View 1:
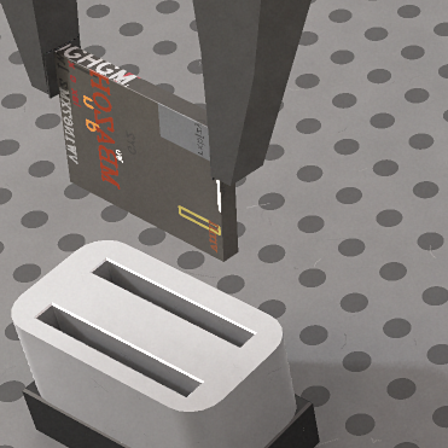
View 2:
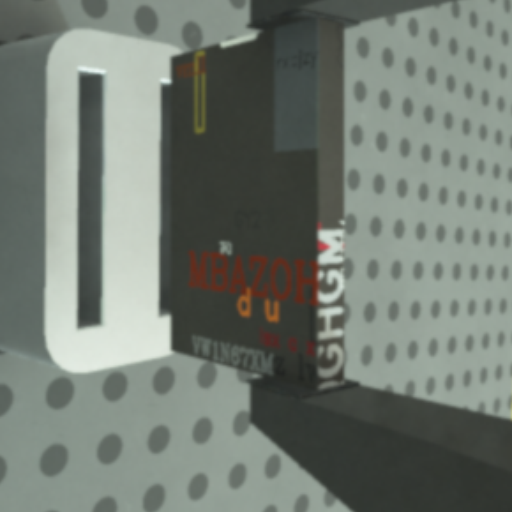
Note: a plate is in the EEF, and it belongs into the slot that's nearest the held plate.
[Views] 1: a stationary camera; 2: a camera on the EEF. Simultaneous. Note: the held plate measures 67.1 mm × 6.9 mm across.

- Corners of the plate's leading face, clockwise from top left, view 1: (70, 182), (85, 173), (238, 252), (223, 262)
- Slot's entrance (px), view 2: (91, 199)
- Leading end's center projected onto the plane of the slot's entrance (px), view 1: (174, 299)
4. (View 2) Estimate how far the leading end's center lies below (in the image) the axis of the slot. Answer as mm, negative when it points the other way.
0.0
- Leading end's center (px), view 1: (153, 216)
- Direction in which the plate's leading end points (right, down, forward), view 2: [-0.67, 0.00, 0.75]
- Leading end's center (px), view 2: (182, 203)
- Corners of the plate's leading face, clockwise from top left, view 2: (169, 56), (195, 60), (195, 346), (169, 350)
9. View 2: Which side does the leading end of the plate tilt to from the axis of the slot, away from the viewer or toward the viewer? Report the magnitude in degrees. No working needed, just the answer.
Away, 8°
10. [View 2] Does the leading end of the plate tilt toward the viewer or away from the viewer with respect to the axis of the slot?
Away
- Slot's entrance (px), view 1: (171, 301)
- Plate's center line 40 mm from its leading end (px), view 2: (296, 203)
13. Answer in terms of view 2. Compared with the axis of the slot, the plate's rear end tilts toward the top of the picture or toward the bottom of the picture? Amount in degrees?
Up, 1°
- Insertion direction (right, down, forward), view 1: [-0.02, 0.66, 0.75]
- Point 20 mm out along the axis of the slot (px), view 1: (160, 259)
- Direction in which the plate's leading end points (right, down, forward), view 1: [-0.12, 0.73, 0.67]
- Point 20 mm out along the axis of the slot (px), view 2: (138, 201)
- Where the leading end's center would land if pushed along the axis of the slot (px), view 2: (87, 199)
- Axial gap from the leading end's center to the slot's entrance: 38.2 mm
